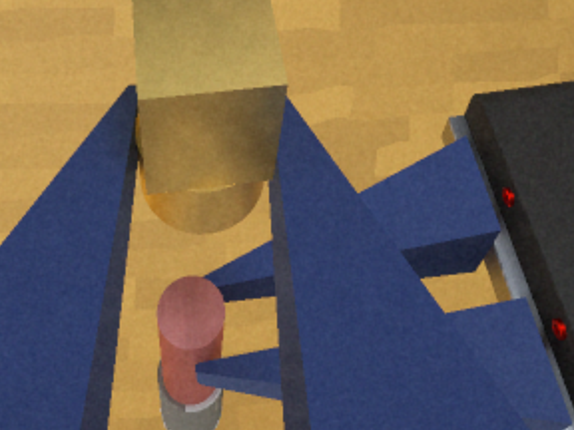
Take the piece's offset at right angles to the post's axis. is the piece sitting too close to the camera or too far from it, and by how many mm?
too far from the camera, 10.5 mm
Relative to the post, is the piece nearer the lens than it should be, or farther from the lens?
Farther
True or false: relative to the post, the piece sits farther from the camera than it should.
True
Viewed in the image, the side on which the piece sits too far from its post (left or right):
Right
